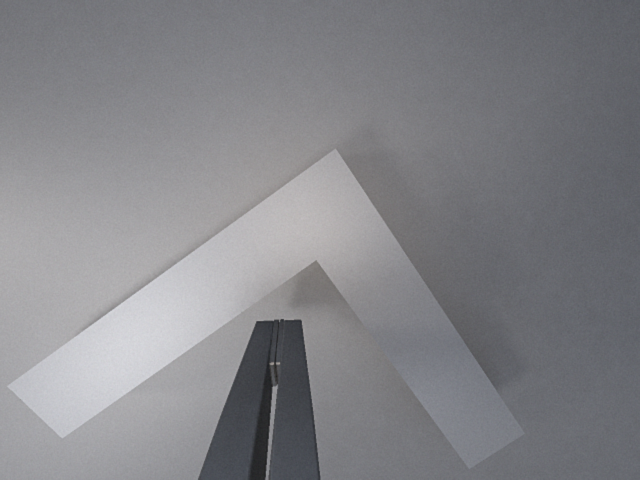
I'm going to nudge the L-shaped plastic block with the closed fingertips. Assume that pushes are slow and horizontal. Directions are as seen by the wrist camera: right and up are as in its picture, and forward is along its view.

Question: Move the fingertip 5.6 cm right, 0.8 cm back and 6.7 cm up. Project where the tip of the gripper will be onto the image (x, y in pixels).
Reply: (439, 142)

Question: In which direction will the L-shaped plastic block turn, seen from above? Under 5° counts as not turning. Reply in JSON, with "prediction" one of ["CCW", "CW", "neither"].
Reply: {"prediction": "neither"}
